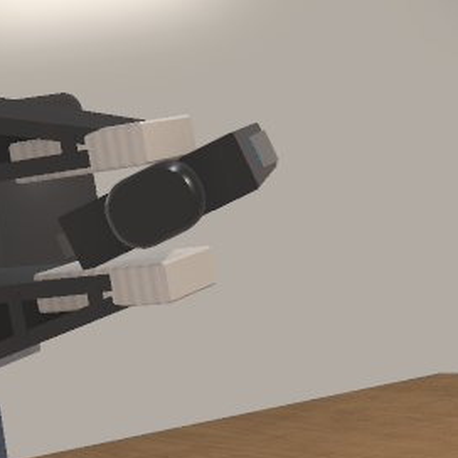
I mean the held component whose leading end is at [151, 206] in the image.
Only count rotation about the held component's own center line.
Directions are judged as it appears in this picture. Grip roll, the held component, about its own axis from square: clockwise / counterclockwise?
counterclockwise
